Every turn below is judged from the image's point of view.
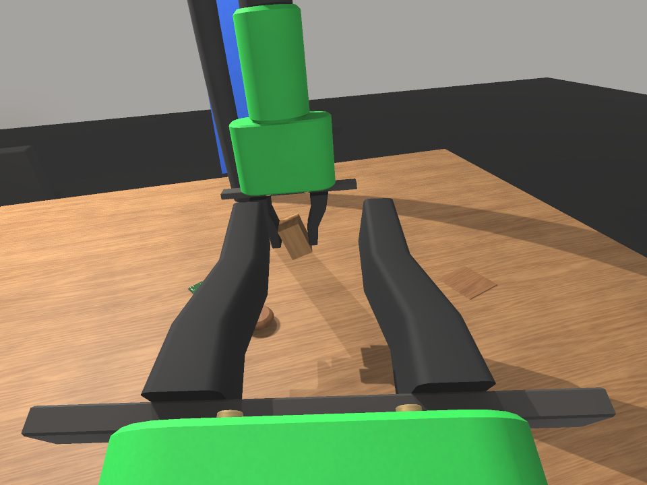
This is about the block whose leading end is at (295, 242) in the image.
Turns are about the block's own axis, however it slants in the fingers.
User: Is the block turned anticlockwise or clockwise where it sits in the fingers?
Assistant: Anticlockwise
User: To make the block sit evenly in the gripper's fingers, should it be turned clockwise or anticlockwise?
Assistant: Clockwise
